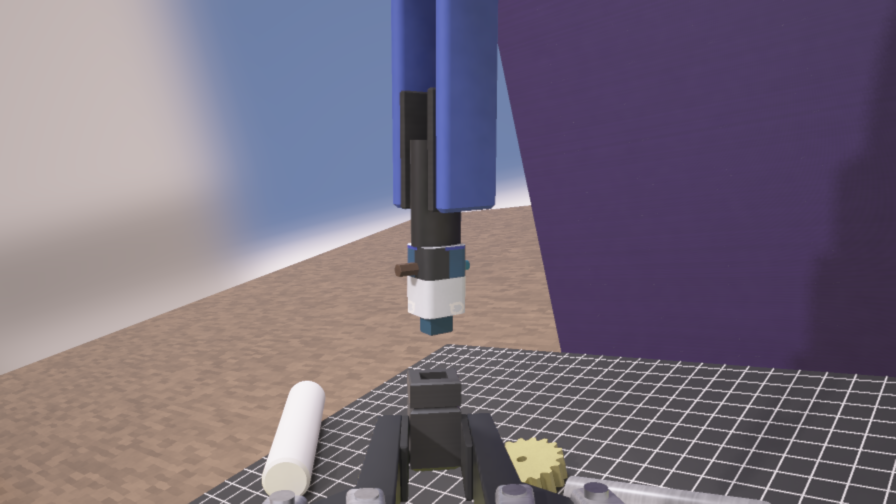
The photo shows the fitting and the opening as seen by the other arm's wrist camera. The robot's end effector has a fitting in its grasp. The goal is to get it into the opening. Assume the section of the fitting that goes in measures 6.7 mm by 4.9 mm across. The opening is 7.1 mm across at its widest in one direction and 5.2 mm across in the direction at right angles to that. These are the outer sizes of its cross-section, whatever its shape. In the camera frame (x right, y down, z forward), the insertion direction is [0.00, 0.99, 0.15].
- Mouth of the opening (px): (433, 375)
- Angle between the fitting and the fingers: 0°

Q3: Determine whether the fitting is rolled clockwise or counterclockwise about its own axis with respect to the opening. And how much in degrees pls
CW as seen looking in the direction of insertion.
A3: Counterclockwise, 28°
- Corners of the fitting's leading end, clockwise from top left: (420, 331), (441, 327), (452, 332), (430, 336)
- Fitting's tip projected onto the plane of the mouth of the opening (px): (436, 374)
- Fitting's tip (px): (436, 331)
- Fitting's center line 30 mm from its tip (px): (436, 214)

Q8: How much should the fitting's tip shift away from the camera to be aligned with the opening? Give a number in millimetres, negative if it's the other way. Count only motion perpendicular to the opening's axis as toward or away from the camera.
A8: -1

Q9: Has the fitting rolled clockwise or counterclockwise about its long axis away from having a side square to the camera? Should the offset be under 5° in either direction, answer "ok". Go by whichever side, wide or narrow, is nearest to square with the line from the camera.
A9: Counterclockwise
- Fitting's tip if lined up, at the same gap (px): (433, 332)
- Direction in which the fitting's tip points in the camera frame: [0.00, 0.99, 0.15]
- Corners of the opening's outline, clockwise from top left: (419, 372), (445, 371), (448, 378), (420, 379)
